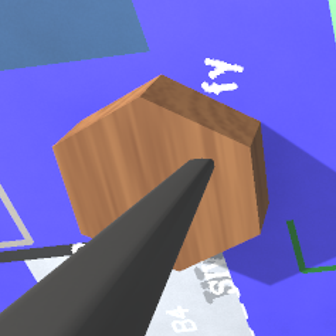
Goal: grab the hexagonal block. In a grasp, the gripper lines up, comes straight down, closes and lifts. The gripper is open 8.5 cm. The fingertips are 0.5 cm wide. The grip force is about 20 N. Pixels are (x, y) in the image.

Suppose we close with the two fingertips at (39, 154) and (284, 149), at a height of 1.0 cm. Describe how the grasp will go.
It's held firmly, and lifts cleanly.
